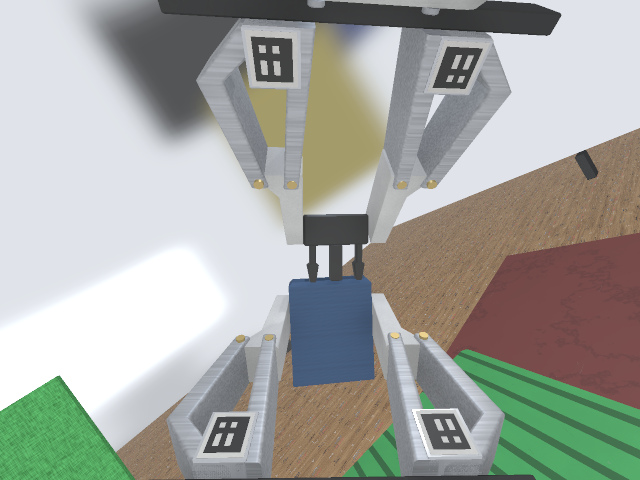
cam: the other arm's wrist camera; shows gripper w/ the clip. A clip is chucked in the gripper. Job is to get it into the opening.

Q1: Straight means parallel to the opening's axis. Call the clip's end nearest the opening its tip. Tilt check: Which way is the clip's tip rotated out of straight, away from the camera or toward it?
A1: The tip is rotated 4° away from the camera.

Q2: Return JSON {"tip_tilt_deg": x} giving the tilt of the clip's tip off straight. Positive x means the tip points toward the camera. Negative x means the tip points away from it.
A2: {"tip_tilt_deg": -4}

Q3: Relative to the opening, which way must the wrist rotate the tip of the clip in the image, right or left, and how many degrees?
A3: Right, 2 degrees

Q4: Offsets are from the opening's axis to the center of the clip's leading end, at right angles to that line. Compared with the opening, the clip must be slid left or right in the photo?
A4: Left

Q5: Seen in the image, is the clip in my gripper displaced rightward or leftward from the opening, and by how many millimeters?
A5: Rightward, 1.7 mm
